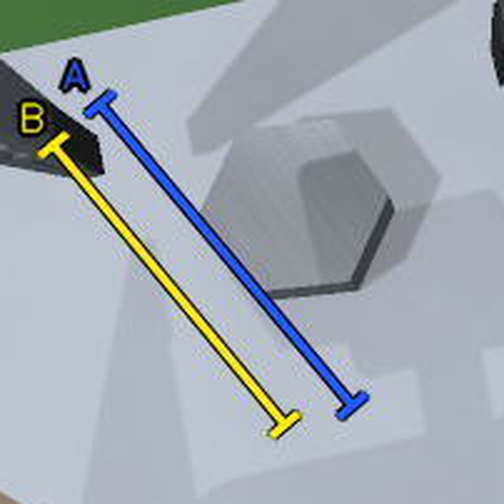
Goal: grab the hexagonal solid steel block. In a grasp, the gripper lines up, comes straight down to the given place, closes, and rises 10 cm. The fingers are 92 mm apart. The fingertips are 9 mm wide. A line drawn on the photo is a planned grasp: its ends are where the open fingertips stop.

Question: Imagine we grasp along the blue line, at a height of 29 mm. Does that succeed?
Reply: No
